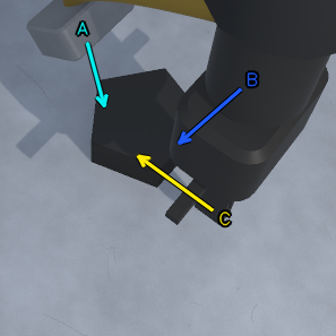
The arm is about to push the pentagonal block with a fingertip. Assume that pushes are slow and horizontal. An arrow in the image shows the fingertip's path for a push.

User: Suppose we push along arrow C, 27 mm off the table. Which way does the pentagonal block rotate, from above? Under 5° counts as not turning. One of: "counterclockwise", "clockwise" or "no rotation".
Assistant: clockwise

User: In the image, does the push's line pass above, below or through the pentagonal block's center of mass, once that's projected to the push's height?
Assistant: Below it

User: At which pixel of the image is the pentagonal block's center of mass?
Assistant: [142, 125]

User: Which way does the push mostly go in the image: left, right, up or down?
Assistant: left
